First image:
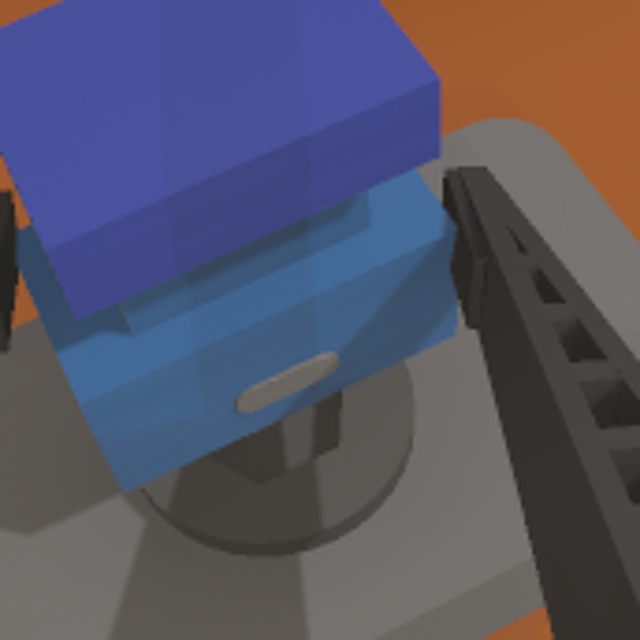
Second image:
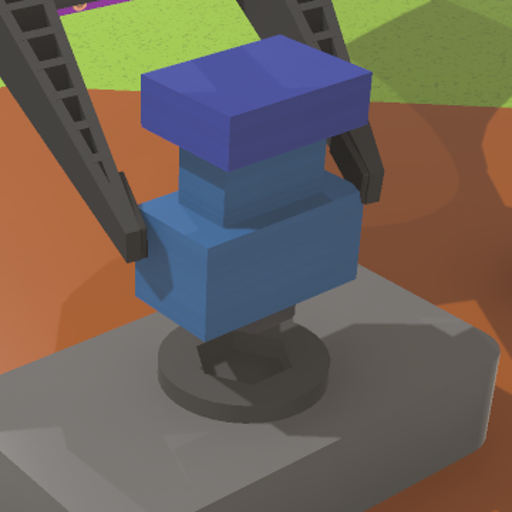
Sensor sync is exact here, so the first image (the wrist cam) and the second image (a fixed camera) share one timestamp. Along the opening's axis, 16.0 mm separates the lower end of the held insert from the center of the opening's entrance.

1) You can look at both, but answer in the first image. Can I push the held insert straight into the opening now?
Yes. It's lined up and straight, so push it straight in.
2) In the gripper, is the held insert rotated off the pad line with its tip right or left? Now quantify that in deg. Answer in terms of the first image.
6.7° right
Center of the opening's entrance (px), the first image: (265, 406)
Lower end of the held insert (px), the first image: (255, 358)
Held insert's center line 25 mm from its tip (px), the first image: (234, 270)
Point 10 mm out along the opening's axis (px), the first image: (259, 377)
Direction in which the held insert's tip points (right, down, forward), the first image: [0.06, 0.55, 0.83]
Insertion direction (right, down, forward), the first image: [0.06, 0.56, 0.83]
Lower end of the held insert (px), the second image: (245, 308)
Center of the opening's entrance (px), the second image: (243, 356)
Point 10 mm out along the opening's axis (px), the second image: (245, 326)
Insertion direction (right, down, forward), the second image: [0.01, 0.81, 0.58]
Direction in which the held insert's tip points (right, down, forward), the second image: [0.01, 0.82, 0.58]
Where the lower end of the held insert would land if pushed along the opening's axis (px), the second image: (243, 356)
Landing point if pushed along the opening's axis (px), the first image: (266, 406)
